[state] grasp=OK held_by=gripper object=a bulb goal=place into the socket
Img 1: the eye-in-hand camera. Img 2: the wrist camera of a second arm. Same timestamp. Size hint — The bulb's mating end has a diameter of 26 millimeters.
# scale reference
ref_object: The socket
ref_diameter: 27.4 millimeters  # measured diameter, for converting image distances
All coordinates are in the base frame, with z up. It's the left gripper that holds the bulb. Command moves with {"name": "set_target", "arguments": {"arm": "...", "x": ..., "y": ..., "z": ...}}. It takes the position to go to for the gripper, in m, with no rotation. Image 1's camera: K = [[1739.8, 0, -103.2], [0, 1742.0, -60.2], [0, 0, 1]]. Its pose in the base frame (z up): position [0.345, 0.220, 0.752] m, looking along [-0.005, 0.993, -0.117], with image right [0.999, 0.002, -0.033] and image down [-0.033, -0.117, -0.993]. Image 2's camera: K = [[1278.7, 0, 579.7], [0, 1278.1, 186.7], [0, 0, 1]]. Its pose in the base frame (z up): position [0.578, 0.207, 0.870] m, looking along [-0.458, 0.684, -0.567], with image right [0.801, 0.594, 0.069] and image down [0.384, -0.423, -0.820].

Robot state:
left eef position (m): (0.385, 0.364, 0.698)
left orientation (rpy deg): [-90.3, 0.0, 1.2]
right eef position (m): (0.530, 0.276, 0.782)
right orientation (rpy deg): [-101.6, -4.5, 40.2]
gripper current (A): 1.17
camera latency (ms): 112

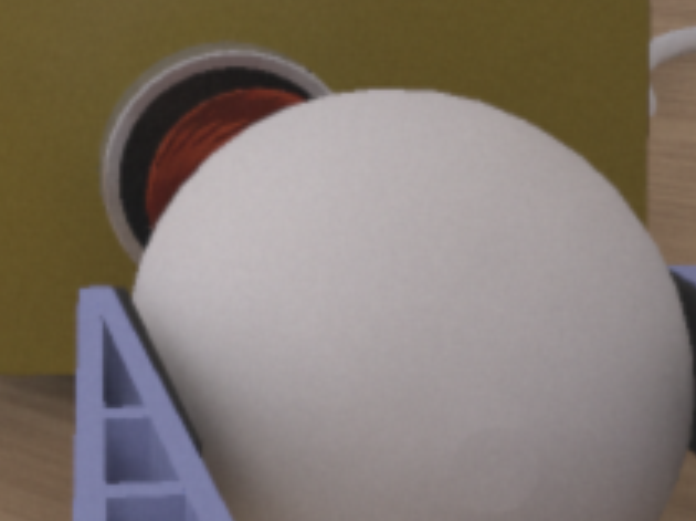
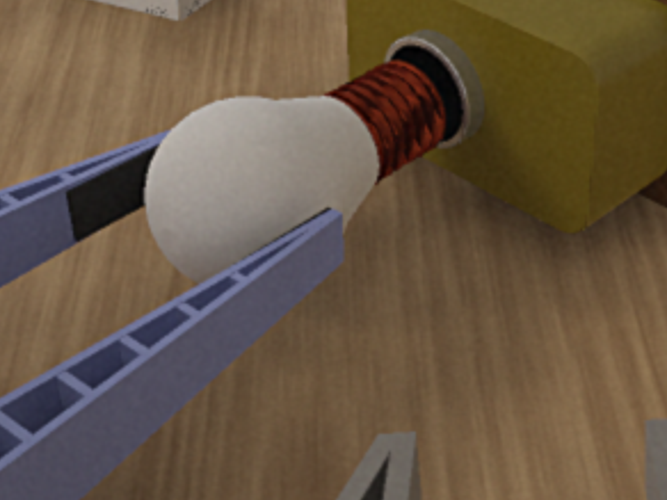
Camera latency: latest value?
112 ms
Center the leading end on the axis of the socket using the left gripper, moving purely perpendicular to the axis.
{"name": "set_target", "arguments": {"arm": "left", "x": 0.384, "y": 0.364, "z": 0.698}}
